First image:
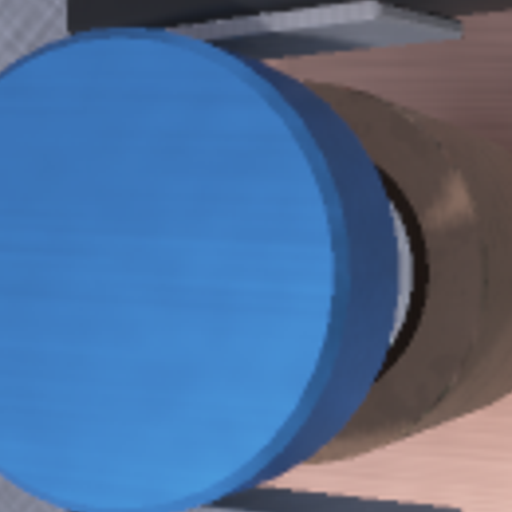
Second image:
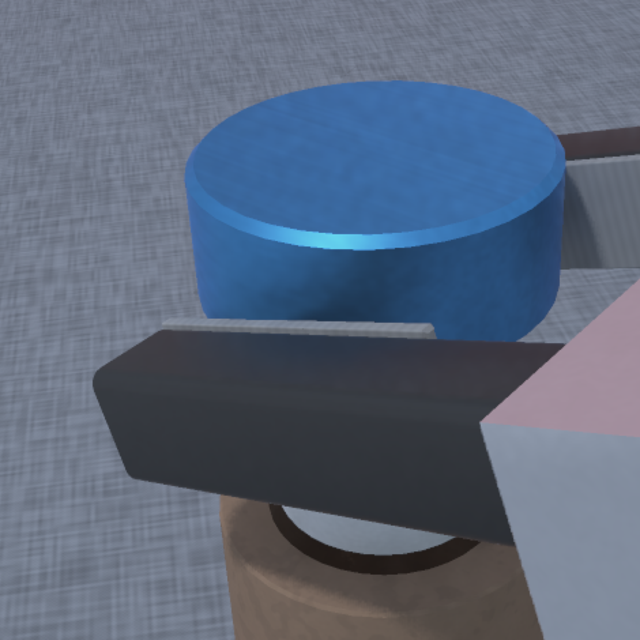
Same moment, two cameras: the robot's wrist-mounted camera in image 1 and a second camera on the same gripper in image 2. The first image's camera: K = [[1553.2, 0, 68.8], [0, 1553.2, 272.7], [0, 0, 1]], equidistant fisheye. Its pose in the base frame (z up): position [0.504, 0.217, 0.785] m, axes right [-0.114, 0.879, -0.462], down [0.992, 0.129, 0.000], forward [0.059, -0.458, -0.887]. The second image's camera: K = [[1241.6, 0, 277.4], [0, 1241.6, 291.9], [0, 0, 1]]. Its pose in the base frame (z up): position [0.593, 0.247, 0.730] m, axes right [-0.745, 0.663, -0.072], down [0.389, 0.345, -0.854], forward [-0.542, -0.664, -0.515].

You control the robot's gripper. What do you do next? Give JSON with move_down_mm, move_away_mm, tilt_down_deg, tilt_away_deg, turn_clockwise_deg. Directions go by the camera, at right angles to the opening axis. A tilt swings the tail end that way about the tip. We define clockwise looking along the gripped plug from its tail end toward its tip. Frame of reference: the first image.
{"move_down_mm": -0.1, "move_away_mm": 0.0, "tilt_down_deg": 0, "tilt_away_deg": 0, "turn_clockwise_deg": 0}
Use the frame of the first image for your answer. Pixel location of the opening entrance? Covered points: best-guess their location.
(298, 272)
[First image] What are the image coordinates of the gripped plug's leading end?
(292, 273)
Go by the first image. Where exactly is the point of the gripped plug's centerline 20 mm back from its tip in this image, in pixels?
(221, 273)
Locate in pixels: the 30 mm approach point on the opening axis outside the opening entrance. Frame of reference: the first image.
(186, 272)
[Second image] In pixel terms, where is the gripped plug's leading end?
(383, 480)
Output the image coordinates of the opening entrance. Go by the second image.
(384, 492)
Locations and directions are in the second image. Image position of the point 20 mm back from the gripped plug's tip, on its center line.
(378, 343)
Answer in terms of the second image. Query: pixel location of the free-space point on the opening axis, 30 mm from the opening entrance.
(376, 280)
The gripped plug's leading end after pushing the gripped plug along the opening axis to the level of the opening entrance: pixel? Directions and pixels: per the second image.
(384, 492)
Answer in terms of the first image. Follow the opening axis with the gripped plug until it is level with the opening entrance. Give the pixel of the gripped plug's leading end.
(298, 273)
